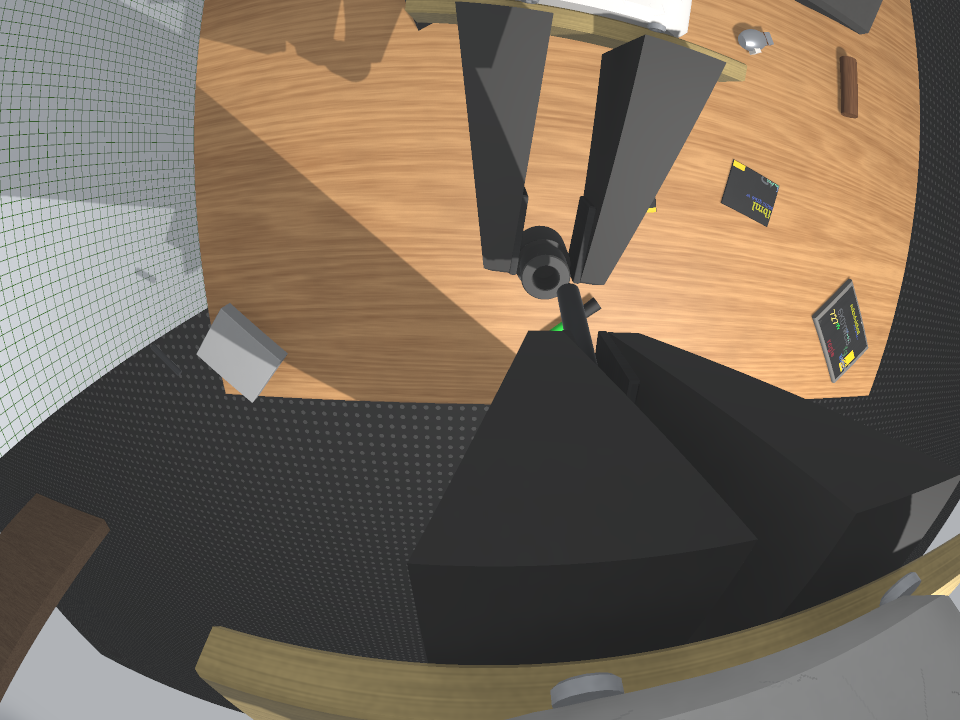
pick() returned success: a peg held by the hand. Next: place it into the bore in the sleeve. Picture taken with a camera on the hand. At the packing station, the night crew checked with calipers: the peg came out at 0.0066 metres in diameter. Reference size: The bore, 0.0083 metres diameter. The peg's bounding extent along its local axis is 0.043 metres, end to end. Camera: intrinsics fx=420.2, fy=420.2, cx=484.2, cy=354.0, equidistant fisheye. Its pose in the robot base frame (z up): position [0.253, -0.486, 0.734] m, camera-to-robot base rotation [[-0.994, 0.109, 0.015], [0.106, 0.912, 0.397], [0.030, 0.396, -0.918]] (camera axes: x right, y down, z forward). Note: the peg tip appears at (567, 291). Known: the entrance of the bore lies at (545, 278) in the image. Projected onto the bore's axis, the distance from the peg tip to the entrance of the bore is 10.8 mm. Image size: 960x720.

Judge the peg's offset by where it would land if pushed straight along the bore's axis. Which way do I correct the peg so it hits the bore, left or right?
left
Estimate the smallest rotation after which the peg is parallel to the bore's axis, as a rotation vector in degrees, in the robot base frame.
[11, 0, -1]
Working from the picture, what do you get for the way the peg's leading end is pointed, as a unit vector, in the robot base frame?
[-0.07, -0.40, -0.91]
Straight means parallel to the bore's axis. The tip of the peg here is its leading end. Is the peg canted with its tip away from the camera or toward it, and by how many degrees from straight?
Tip toward the camera, 11°
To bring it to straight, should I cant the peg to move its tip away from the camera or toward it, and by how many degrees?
Tip away from the camera, 11°
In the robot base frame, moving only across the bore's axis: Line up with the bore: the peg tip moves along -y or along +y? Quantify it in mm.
+y, 1 mm
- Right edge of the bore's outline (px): (558, 274)
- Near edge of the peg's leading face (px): (566, 283)
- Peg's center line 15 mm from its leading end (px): (575, 327)
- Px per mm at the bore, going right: 3.2
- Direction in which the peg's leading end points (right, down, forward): [0.00, -0.73, 0.68]
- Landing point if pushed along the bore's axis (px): (562, 275)
